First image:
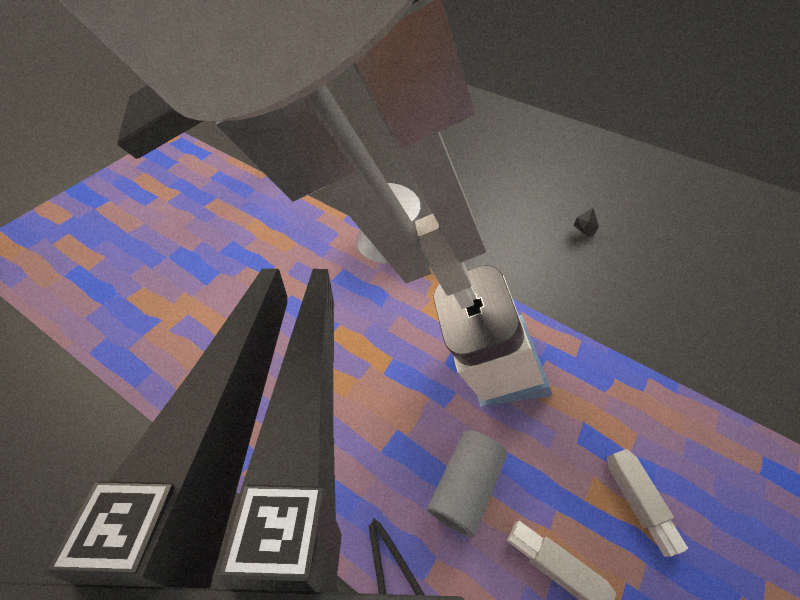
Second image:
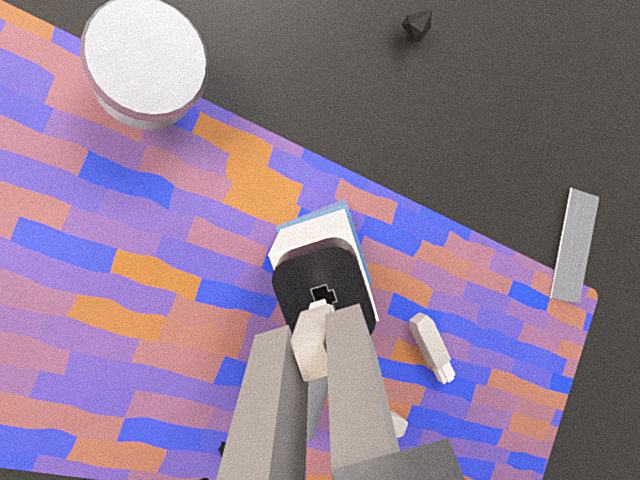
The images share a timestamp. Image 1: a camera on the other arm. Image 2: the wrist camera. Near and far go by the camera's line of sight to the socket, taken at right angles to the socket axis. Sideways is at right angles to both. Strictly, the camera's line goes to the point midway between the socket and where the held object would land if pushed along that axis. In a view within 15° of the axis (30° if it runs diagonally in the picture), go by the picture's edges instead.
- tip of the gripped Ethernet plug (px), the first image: (465, 298)
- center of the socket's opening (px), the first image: (472, 305)
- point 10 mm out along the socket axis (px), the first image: (467, 297)
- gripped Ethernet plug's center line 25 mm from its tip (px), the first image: (450, 269)
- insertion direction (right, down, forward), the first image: [0.39, 0.46, 0.79]
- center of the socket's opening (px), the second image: (322, 299)
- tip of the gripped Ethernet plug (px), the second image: (321, 313)
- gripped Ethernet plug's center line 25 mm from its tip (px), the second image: (318, 331)
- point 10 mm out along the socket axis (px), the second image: (322, 307)
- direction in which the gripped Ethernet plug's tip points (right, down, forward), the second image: [0.06, -0.10, 0.99]
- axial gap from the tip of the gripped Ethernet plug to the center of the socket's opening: 11.9 mm
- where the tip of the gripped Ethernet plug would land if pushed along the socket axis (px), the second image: (322, 303)
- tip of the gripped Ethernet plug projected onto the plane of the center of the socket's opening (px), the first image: (471, 309)
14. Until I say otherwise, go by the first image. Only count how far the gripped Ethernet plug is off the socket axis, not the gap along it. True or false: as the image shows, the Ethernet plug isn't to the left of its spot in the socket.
False
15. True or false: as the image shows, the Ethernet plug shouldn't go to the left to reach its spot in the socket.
True
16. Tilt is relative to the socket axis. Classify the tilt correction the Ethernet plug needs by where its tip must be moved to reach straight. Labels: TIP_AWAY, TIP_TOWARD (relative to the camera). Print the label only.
TIP_AWAY
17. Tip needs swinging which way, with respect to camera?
Away from the camera.
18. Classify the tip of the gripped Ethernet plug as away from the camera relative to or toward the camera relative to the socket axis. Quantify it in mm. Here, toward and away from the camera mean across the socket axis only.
1.7 mm toward
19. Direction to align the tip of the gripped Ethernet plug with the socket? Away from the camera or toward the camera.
away
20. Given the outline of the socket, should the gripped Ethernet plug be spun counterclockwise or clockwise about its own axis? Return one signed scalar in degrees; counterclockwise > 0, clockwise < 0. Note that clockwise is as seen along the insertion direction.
0
